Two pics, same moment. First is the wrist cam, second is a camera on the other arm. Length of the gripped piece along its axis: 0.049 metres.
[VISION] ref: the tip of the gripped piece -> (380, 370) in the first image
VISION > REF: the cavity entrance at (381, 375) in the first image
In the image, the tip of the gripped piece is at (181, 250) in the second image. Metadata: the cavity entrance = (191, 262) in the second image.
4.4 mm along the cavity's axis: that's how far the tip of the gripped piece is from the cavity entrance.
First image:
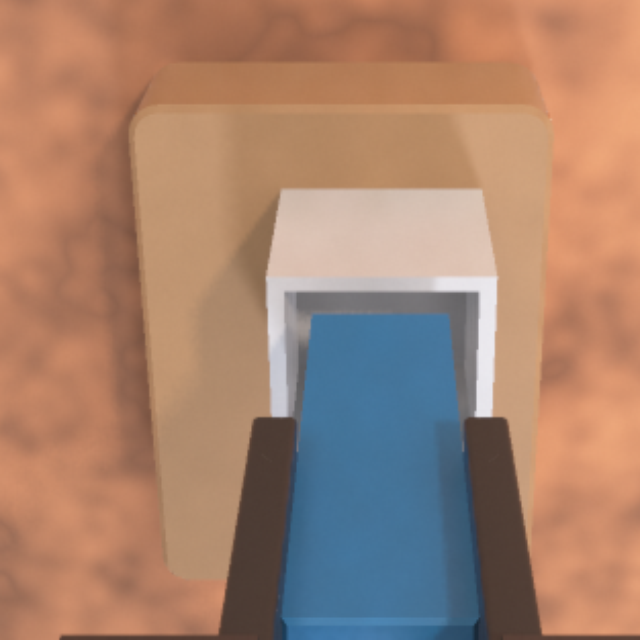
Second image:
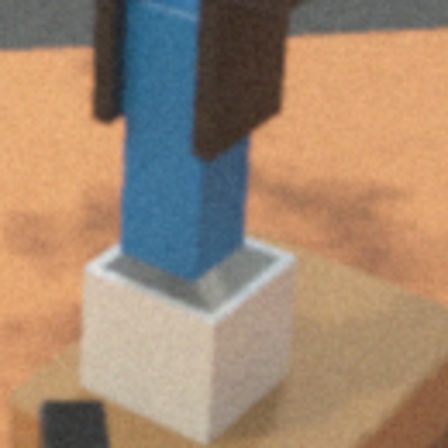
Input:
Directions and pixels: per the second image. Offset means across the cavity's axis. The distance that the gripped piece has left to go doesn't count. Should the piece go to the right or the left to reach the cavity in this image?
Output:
The right

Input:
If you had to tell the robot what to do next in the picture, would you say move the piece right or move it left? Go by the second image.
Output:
I'd say move it right.

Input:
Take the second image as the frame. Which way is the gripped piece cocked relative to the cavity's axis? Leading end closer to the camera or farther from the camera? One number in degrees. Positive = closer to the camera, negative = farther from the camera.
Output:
0

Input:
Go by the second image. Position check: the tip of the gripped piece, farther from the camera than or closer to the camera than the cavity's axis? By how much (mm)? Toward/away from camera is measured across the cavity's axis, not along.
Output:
closer, 3.1 mm
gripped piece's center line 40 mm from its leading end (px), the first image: (380, 616)
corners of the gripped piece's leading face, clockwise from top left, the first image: (316, 314), (444, 314), (442, 423), (318, 423)
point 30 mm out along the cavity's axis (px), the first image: (382, 541)
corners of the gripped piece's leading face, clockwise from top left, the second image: (122, 253), (170, 218), (240, 246), (194, 283)
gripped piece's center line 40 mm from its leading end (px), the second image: (192, 43)
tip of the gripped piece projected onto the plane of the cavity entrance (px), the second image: (180, 271)
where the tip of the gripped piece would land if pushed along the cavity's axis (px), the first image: (380, 350)
